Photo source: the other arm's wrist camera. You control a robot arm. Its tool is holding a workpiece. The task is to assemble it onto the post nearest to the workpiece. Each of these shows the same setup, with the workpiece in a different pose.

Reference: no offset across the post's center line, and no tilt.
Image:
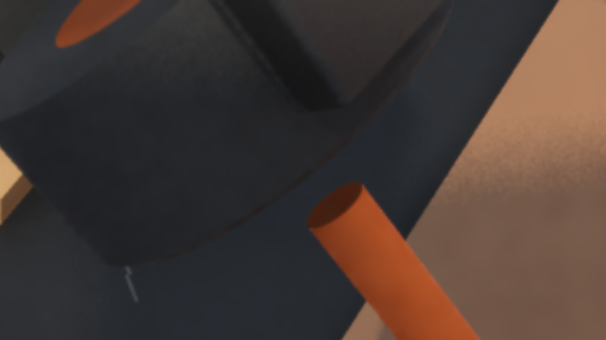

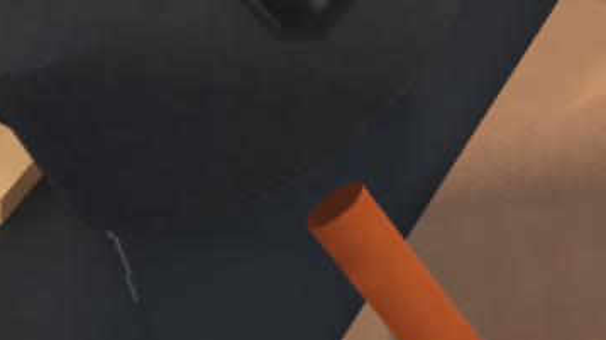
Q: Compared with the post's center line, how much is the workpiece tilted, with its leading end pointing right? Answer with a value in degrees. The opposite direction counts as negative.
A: -6
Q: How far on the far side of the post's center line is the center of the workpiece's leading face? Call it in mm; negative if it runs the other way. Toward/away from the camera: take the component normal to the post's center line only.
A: -0.8

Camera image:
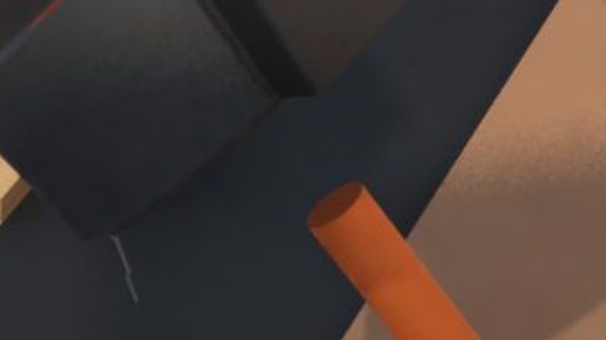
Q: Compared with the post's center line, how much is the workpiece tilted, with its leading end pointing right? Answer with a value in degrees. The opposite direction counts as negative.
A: 4
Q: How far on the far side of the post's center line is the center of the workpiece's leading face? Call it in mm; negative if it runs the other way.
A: 3.9

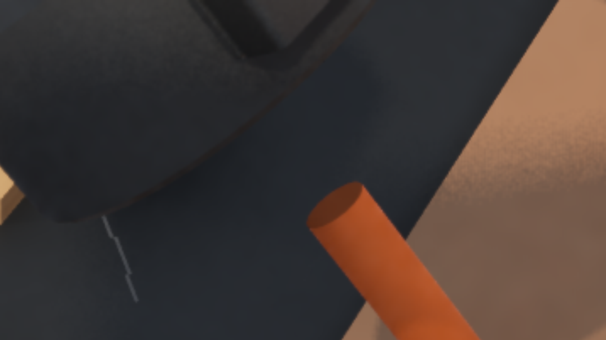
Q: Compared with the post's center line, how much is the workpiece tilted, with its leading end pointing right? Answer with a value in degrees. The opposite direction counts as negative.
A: 0
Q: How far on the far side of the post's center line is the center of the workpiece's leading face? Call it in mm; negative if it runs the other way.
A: -0.7

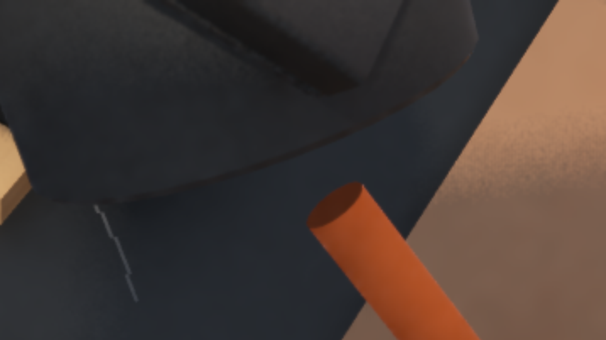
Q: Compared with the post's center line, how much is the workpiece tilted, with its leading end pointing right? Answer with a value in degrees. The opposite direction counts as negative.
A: -20
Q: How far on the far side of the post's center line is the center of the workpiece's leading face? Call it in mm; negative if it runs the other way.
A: -5.7

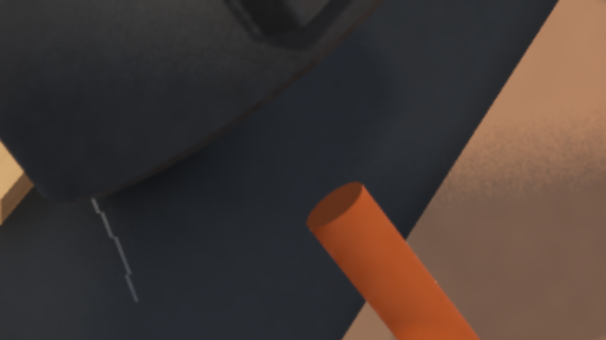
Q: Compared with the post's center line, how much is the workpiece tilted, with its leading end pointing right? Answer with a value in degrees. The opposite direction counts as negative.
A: -3
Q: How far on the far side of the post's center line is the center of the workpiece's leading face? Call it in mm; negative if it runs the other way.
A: -3.6

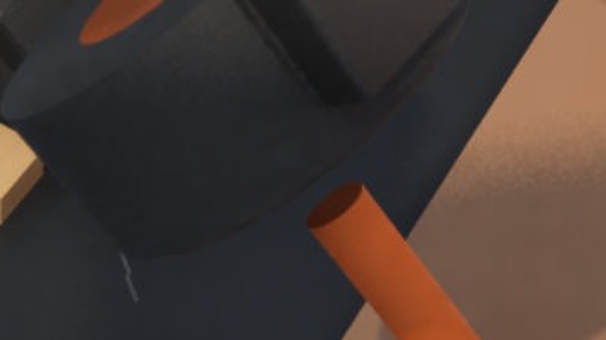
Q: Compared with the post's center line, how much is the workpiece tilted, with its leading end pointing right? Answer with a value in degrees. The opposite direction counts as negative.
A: 0
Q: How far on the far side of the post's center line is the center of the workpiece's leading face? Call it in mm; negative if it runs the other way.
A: 3.1

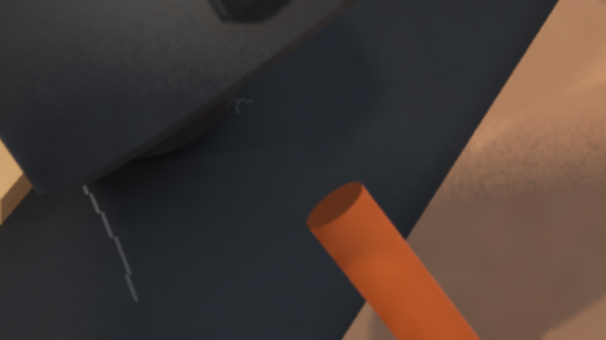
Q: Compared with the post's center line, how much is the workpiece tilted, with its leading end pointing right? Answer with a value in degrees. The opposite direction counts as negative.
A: -5
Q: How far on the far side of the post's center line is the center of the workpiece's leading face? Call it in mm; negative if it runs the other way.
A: 2.8
